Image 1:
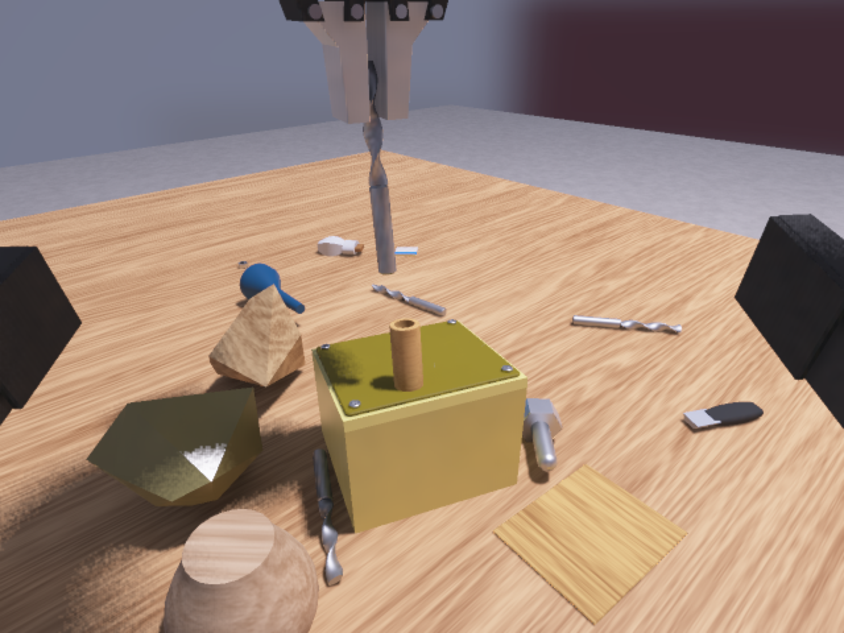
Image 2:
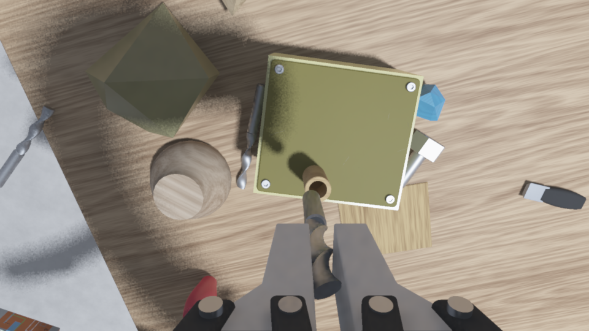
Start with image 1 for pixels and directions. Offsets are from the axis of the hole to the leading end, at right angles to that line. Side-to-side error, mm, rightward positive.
-5.8 mm
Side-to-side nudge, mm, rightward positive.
5.8 mm
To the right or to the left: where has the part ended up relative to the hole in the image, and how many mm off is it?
To the left, 5.8 mm
